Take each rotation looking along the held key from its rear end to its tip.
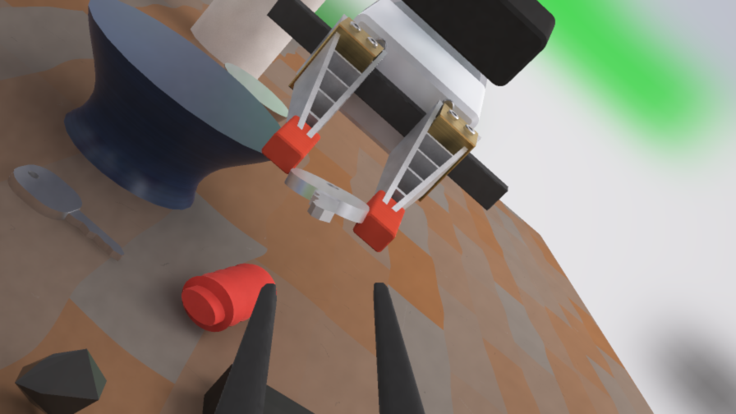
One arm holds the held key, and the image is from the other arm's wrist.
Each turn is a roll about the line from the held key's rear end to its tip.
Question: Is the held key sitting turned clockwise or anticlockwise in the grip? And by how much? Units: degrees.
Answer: clockwise, 14°
